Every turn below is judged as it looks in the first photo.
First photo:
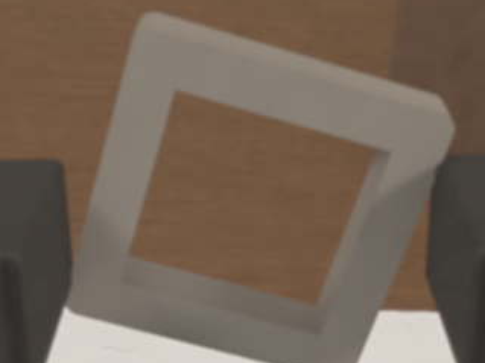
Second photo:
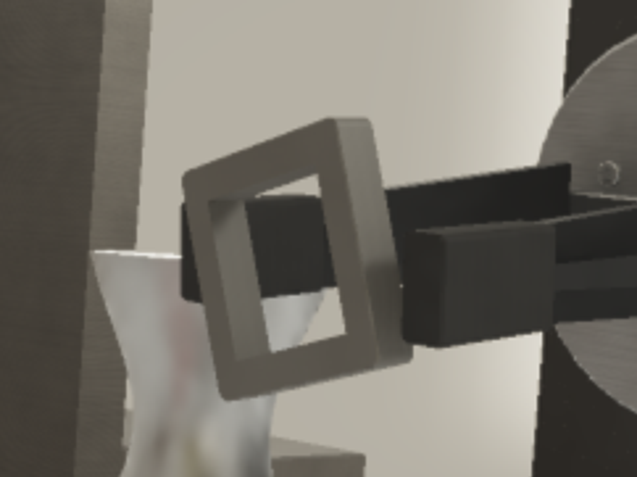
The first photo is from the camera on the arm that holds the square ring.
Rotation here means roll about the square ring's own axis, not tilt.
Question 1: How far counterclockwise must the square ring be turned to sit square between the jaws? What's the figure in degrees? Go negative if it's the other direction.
17

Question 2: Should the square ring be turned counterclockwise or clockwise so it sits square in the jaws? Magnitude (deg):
17 degrees counterclockwise
